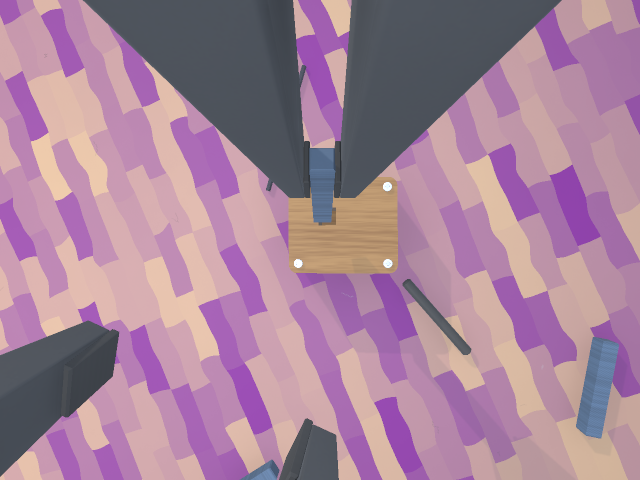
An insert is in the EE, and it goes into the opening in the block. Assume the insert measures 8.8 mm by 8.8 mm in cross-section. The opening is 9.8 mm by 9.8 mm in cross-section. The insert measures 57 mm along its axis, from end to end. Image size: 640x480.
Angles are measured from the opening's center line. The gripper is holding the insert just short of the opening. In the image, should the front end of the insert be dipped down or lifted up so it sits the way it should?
up
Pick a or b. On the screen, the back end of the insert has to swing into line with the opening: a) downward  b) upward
a
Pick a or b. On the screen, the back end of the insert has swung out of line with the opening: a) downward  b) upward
b
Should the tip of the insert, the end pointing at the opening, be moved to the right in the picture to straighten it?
Yes
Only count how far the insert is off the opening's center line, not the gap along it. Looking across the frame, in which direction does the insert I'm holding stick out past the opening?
To the left.
